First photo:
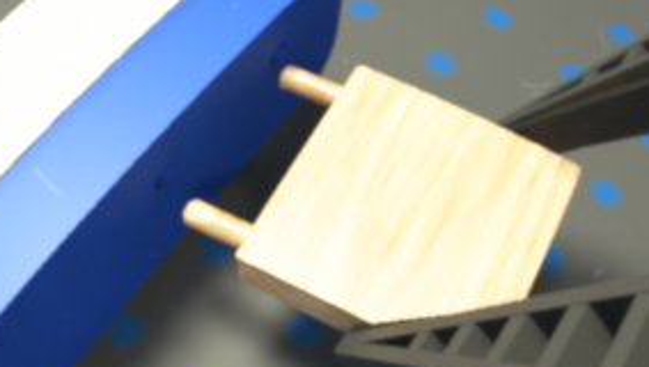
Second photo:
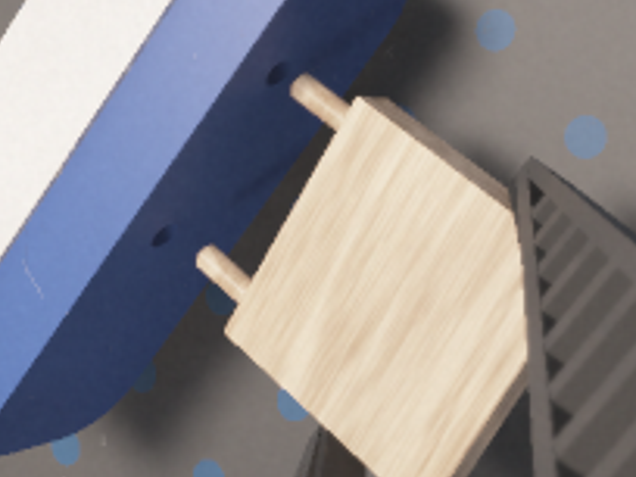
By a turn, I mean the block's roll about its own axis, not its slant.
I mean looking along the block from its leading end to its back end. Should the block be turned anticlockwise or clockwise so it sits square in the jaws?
anticlockwise
